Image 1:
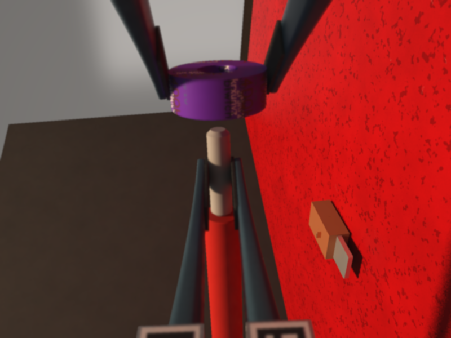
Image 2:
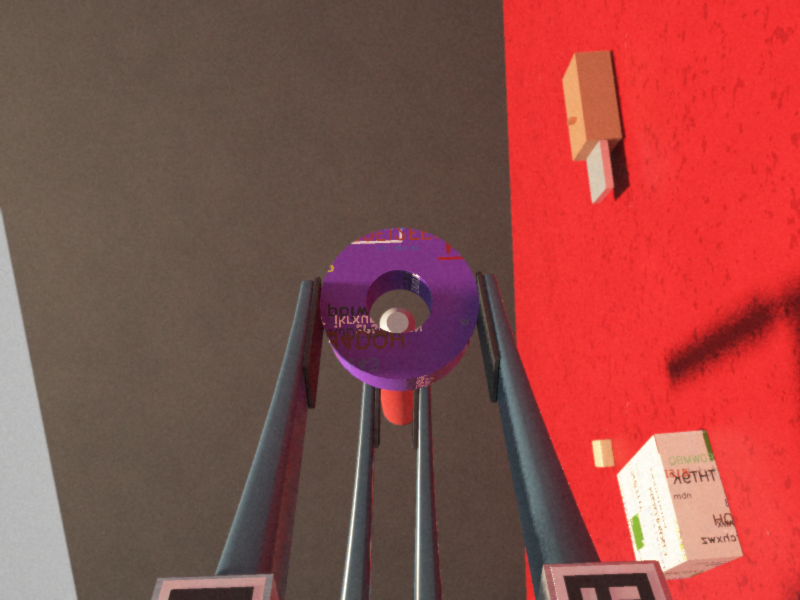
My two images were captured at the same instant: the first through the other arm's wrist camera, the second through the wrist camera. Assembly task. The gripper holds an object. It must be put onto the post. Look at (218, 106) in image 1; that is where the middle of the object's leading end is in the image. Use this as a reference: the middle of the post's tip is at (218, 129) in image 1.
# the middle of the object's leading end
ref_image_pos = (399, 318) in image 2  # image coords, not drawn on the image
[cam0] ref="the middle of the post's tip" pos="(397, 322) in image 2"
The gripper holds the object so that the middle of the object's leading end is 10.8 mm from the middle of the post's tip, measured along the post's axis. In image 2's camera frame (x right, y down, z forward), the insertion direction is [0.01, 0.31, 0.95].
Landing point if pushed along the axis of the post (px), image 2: (400, 329)
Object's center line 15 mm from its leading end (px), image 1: (217, 68)
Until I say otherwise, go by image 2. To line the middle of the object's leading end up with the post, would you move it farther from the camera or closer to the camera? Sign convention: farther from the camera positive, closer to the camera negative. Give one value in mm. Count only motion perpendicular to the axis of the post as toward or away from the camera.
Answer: 2.1
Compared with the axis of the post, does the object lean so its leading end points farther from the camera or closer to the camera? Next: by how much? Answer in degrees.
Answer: 0.0 degrees
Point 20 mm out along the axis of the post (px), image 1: (215, 82)
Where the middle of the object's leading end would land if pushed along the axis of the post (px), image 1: (220, 130)
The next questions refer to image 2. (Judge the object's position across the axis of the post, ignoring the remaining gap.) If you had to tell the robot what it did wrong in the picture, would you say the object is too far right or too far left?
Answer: I'd say it's too far right.
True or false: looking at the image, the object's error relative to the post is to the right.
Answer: True
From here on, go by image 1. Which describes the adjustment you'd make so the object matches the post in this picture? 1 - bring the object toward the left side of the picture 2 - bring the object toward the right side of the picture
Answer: 1
